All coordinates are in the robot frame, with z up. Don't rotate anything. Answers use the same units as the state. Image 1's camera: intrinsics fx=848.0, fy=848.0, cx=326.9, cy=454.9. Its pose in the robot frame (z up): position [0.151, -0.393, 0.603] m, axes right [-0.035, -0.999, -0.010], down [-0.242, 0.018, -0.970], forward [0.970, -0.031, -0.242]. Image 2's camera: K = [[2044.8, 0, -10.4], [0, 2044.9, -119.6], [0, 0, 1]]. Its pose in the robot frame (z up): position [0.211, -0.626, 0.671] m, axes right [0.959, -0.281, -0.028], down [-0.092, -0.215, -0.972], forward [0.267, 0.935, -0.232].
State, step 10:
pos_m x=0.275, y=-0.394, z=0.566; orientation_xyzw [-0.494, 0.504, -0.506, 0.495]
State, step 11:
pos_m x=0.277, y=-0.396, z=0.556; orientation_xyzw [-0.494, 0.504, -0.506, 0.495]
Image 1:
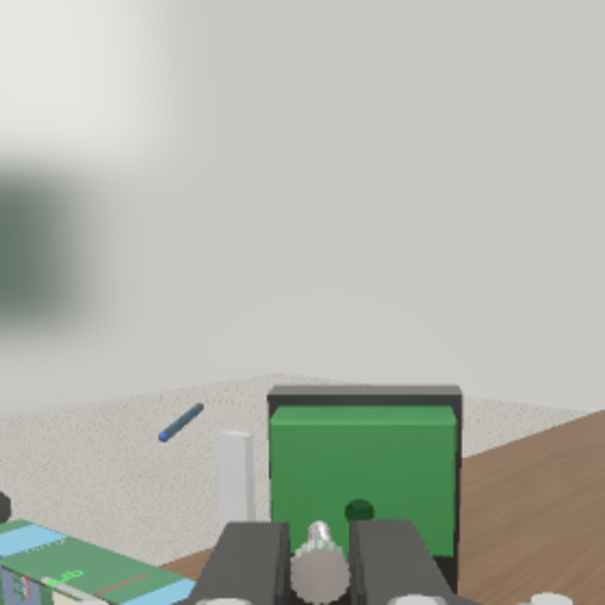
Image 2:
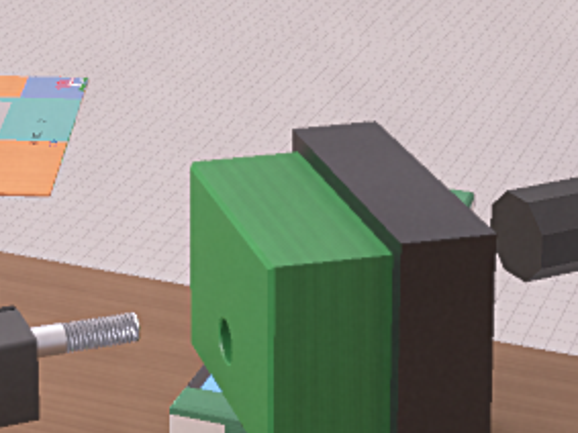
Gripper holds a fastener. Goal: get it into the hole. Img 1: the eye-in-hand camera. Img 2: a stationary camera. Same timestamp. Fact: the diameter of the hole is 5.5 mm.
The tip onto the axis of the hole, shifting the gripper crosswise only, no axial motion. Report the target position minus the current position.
x=-0.001, y=-0.007, z=0.000
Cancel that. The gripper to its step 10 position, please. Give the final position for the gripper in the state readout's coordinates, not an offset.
x=0.275, y=-0.394, z=0.566
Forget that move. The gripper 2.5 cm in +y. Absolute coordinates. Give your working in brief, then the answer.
Now at x=0.277, y=-0.396, z=0.556
Move by x=0.000, y=0.025, z=0.000
x: 0.277 + 0.000 = 0.277
y: -0.396 + 0.025 = -0.371
z: 0.556 + 0.000 = 0.556
=> x=0.277, y=-0.371, z=0.556
